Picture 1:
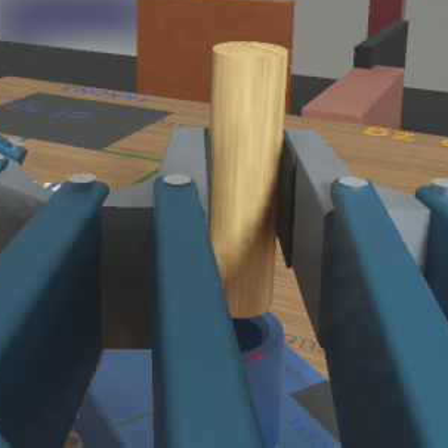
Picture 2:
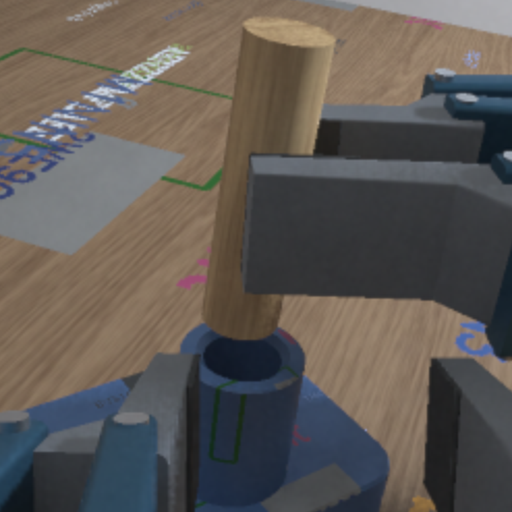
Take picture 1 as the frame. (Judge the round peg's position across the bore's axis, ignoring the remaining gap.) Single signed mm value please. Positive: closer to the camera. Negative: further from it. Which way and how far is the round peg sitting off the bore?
-1.3
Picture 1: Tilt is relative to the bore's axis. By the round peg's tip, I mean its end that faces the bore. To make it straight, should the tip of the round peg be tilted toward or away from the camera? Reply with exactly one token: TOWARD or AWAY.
TOWARD
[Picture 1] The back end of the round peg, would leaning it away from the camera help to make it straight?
Yes
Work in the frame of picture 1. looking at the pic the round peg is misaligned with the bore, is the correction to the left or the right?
to the left
